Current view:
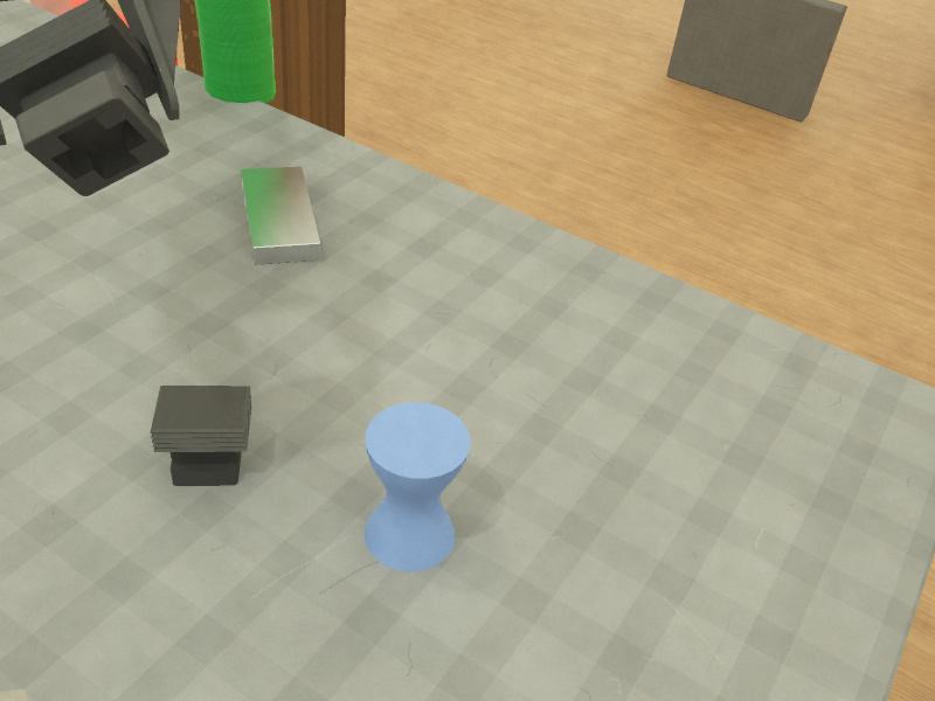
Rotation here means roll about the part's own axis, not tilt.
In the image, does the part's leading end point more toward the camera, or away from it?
toward

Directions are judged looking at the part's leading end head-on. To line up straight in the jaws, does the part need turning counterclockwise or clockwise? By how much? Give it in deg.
clockwise, 28.4 degrees
